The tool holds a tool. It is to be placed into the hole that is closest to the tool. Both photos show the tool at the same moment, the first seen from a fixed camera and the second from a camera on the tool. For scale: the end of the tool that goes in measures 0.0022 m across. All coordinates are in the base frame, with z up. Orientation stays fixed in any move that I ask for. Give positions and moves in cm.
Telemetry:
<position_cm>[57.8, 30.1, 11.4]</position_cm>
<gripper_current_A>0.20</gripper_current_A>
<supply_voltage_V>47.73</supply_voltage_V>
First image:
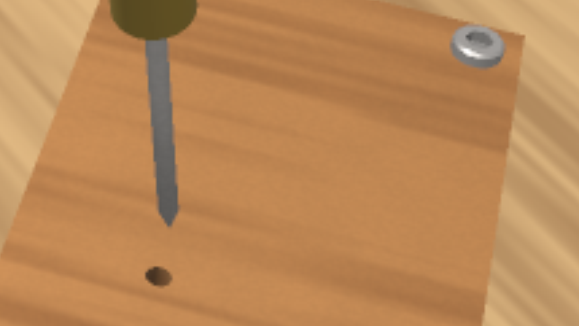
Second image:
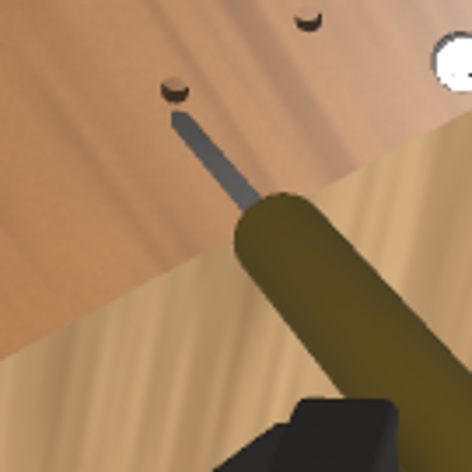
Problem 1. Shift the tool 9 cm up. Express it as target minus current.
[0.0, 0.0, 9.0]
